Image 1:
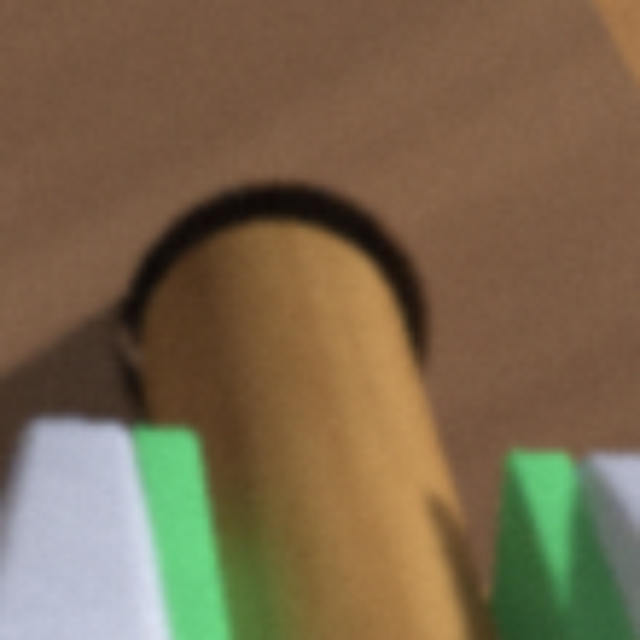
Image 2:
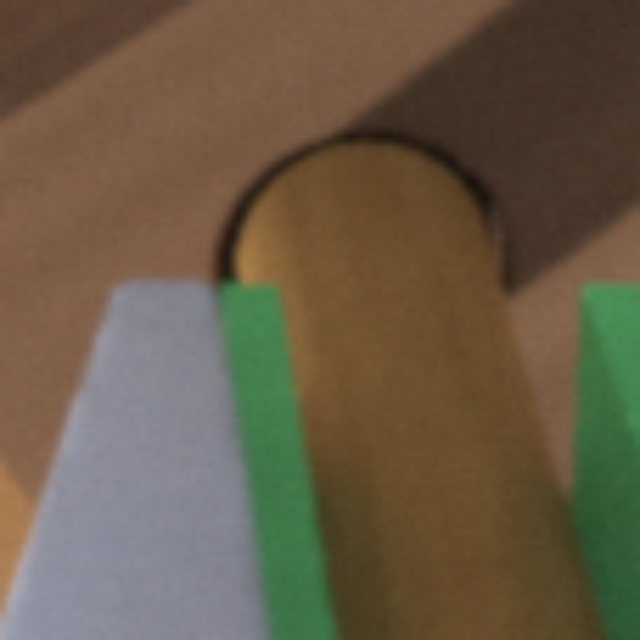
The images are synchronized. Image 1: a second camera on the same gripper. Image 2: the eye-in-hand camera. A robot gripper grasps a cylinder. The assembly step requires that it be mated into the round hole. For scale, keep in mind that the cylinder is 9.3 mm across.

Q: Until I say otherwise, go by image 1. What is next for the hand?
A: It's lined up and straight, so slide it straight in.
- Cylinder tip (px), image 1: (271, 349)
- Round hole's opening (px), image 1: (271, 334)
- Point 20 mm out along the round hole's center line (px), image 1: (314, 525)
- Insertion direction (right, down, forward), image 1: [-0.03, -0.37, 0.93]
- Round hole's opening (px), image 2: (364, 273)
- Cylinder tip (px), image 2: (364, 262)
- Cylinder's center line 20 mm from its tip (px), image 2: (405, 453)
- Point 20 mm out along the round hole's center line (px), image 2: (405, 465)
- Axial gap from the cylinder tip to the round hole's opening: 0 mm
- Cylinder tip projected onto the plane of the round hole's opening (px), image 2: (363, 260)
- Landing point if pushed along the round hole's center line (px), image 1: (271, 348)
